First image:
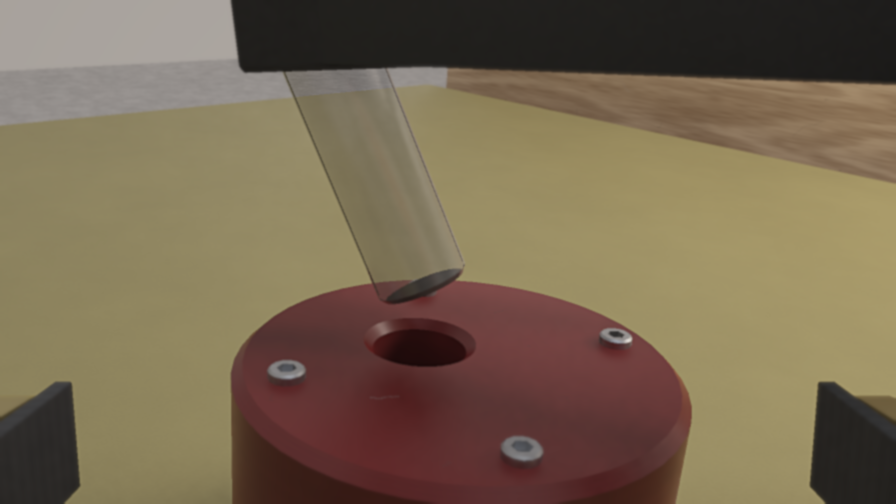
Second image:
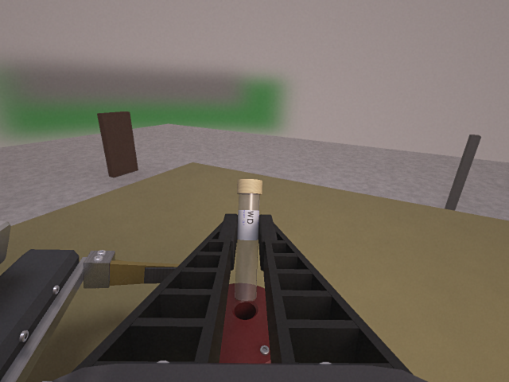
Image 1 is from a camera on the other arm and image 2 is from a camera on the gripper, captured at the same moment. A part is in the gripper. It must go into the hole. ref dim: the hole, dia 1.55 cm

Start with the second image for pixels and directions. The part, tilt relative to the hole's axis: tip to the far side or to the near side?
Near side
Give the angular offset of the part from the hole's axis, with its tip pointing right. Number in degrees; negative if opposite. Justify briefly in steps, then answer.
Tip at (245, 298)
50 mm back along its center line: (248, 225)
If it were straight, that would be at (246, 235)
The difference has a component of 1.3 px right
At about 1.52 px/mm, that's 1.3 / 1.52 = 0.9 mm
Its top leans asin(0.9 / 50) = 1° that way, so its tip points left
So: -1
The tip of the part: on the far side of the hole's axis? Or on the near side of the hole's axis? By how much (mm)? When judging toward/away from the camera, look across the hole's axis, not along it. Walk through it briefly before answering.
The second image: tip at (245, 298), hole at (245, 309)
The first image: tip at (424, 286), hole at (420, 341)
Let g be the gap along the axis, d the offset away from the second image's camera, and s the offset to the right in the second image
s ≈ 0.0 mm
In the second image it looks 6.6 mm out along the axis: 0.69 g + 0.73 d = 6.6
In the first image it looks 0.0 mm across the axis (right is positive): -0.97 d + 0.24 s = 0.0
Solving: g = 9.6 mm, d = 0.0 mm
So: 0.0 mm
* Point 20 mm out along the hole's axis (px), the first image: (428, 224)
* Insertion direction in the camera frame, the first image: [-0.07, 0.94, 0.34]
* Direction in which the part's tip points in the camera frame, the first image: [0.37, 0.91, 0.19]
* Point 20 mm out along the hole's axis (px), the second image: (245, 286)
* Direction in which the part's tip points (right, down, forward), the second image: [-0.04, 1.00, -0.09]
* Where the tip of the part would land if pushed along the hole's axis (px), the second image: (245, 309)
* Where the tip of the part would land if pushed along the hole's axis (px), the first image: (420, 340)
